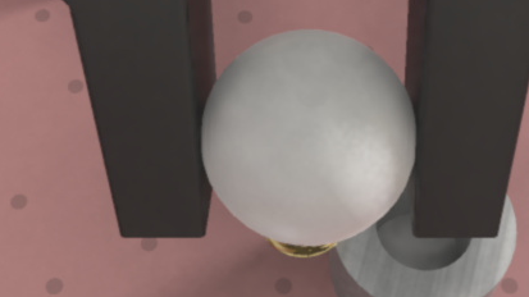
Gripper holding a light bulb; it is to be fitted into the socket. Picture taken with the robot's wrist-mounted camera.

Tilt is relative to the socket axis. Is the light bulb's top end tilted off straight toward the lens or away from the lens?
Toward the lens, 3.8 degrees.

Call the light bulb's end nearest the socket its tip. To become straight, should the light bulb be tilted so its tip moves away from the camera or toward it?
It should be tilted so its tip moves toward the camera.

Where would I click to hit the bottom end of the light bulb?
(302, 215)

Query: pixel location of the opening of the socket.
(424, 224)

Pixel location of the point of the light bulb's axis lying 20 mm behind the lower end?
(307, 157)

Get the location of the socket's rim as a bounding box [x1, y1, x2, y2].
[376, 179, 473, 270]

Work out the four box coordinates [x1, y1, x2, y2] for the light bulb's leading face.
[257, 173, 347, 258]

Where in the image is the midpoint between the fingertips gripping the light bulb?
(310, 183)

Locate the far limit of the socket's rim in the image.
(430, 180)

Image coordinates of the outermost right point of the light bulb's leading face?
(347, 222)

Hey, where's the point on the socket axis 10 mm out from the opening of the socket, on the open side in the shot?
(433, 193)

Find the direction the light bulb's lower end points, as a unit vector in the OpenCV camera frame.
[-0.04, 0.37, 0.93]

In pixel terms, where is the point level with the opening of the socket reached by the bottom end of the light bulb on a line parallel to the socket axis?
(302, 220)

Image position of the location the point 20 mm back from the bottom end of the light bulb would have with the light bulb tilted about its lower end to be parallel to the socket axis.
(304, 146)

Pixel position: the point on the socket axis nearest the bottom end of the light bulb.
(425, 219)
